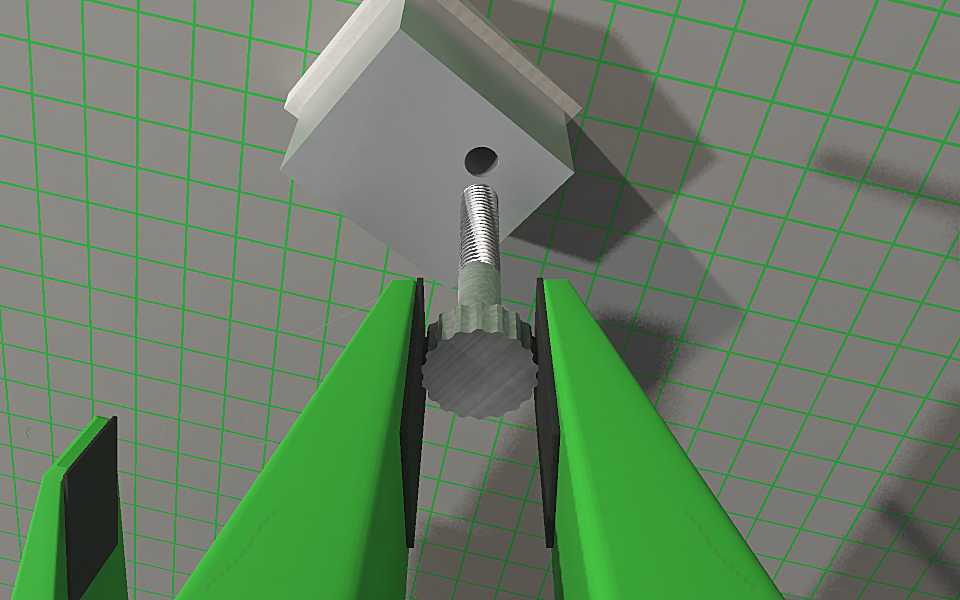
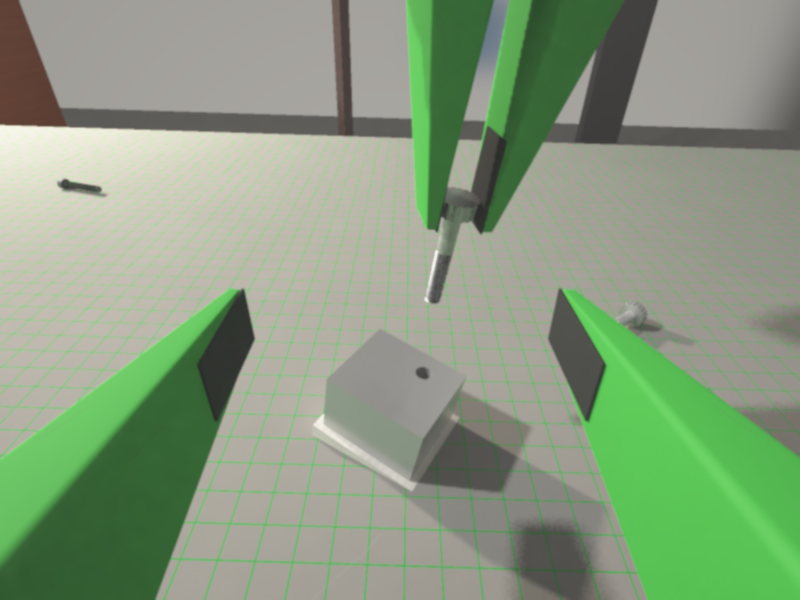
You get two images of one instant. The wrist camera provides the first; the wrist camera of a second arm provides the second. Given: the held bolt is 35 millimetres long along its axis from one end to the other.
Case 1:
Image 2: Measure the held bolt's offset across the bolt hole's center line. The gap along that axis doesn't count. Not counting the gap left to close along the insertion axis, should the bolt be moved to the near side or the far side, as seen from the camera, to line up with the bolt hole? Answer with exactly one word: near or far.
near
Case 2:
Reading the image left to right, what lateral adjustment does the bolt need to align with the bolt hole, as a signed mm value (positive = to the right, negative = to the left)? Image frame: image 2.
+3.4 mm
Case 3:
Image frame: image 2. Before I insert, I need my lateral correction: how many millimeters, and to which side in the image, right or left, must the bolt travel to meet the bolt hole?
3.4 mm, right
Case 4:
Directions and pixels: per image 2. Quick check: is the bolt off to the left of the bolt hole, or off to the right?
It's off to the left.
